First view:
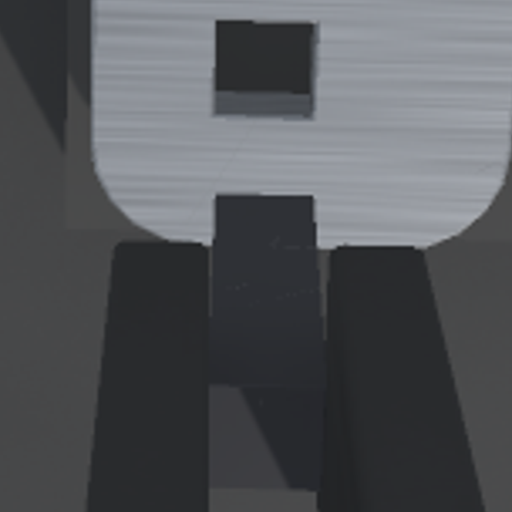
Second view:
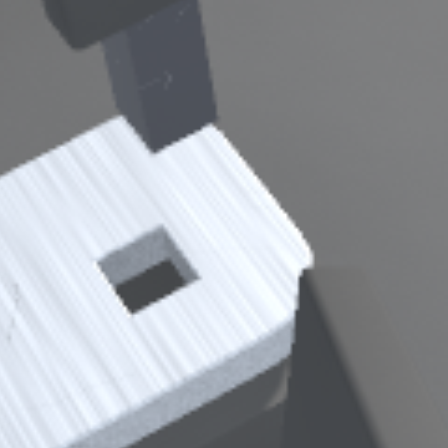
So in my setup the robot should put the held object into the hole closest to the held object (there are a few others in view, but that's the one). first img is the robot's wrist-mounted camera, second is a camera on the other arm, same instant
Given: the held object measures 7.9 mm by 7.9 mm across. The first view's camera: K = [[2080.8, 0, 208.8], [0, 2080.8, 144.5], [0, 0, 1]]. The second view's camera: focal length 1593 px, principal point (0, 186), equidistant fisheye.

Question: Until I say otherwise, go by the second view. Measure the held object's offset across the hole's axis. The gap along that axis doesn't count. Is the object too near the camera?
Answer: No
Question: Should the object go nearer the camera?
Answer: Yes
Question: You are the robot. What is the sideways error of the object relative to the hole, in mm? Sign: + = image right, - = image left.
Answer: +6 mm
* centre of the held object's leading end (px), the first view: (262, 239)
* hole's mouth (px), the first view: (264, 70)
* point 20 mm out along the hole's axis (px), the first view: (269, 149)
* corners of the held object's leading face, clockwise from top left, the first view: (215, 192), (313, 195), (309, 284), (212, 282)
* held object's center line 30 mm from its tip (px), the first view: (264, 419)
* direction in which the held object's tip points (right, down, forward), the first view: [0.02, -0.36, 0.93]
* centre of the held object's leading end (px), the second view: (167, 114)
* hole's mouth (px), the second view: (146, 269)
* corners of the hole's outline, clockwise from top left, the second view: (94, 260), (161, 225), (198, 277), (130, 314)
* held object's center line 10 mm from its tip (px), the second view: (154, 50)
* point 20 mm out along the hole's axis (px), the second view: (118, 161)
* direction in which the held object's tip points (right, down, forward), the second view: [0.21, 0.61, 0.77]
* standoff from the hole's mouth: 24 mm
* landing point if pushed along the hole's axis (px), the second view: (194, 245)
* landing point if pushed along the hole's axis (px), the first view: (258, 135)
